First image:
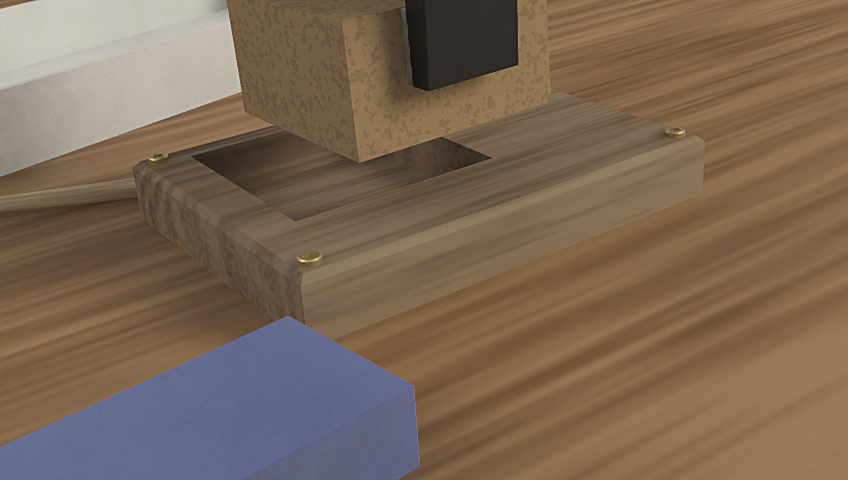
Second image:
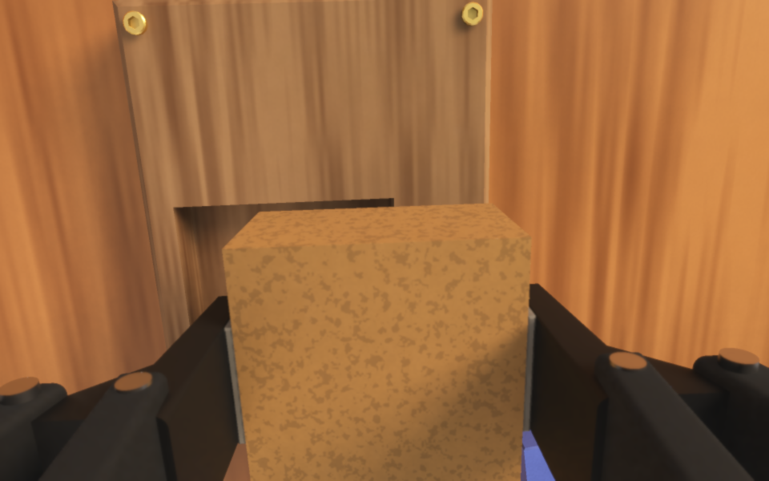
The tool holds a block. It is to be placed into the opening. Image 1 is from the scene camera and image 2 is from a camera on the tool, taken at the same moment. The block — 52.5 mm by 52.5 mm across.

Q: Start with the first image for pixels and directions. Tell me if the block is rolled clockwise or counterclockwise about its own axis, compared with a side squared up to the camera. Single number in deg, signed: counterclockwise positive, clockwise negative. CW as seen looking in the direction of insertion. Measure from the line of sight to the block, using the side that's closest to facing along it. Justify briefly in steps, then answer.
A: Across its leading end, its midline runs from (297, 135) to (481, 81)
Square to the camera, that would run from (283, 118) to (503, 95)
So it's rolled about 32° counterclockwise
Final answer: +32

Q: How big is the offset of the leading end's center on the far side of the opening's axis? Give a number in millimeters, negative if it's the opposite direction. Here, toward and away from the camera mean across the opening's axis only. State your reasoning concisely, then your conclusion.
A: The first image: leading end at (393, 106), opening at (337, 157)
The second image: leading end at (380, 315), opening at (293, 305)
Let g be the gap along the axis, d the offset away from the first image's camera, and s the offset to the right in the first image
s ≈ 14.8 mm
In the first image it looks 10.6 mm out along the axis: 0.94 g + 0.35 d - 0.01 s = 10.6
In the second image it looks 20.4 mm across the axis (right is positive): -0.98 d + 0.17 s = 20.4
Solving: g = 18.2 mm, d = -18.2 mm
Final answer: -18.2

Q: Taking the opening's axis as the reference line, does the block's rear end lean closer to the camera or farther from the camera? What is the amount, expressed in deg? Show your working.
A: Leading end at (393, 106)
20 mm back along its center line: (385, 23)
If it were straight, that would be at (387, 23)
The difference has a component of 0.4 px farther from the camera
At about 1.08 px/mm, that's 0.4 / 1.08 = 0.4 mm
Its rear end leans asin(0.4 / 20) = 1° that way, so its leading end points closer to the camera
Final answer: farther, 1 degree

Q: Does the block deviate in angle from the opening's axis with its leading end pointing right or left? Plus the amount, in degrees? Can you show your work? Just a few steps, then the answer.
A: Leading end at (393, 106)
20 mm back along its center line: (385, 23)
If it were straight, that would be at (387, 23)
The difference has a component of 2.6 px left
At about 4.36 px/mm, that's 2.6 / 4.36 = 0.6 mm
Its rear end leans asin(0.6 / 20) = 2° that way, so its leading end points right
Final answer: right, 2 degrees
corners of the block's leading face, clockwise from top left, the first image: (244, 112), (420, 63), (551, 101), (359, 163)
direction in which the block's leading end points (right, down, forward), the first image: [0.09, 0.91, 0.41]
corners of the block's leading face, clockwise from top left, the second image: (259, 211), (492, 203), (487, 406), (279, 415)
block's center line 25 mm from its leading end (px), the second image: (382, 368)
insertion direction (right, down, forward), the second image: [-0.05, -0.25, 0.97]
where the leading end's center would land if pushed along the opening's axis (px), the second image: (377, 289)
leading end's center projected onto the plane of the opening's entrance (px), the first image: (399, 178)
